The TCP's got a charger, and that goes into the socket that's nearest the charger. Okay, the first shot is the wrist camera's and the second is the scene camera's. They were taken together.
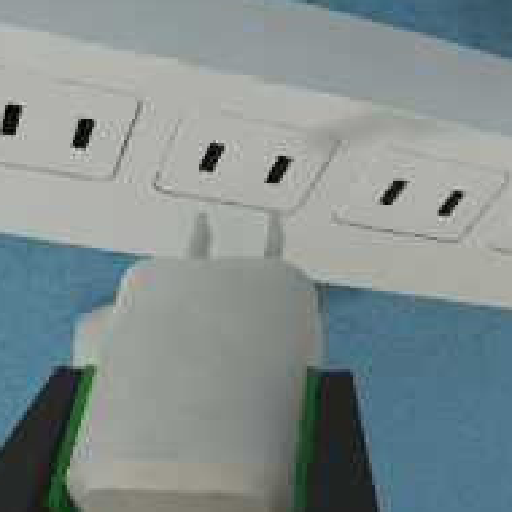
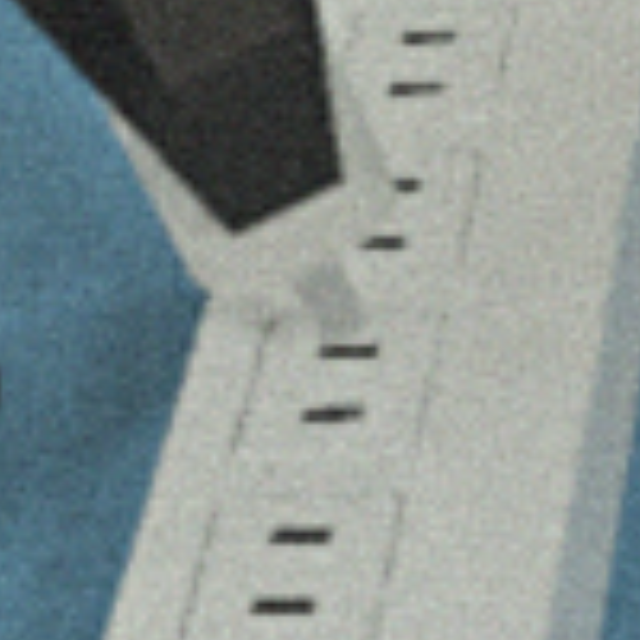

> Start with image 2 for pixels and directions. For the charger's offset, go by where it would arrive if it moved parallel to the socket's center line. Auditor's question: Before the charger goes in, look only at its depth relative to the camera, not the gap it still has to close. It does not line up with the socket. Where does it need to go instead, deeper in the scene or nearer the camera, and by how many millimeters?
Deeper in the scene, 1.3 mm
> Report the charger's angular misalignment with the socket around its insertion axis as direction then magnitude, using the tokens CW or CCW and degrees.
CCW 27.4
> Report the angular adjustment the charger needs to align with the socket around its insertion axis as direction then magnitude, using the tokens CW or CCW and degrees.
CW 27.4
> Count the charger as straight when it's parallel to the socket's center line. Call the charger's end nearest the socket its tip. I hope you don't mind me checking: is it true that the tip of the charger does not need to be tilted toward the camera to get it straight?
No
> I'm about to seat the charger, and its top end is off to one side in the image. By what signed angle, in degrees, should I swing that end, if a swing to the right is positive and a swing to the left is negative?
9.5°
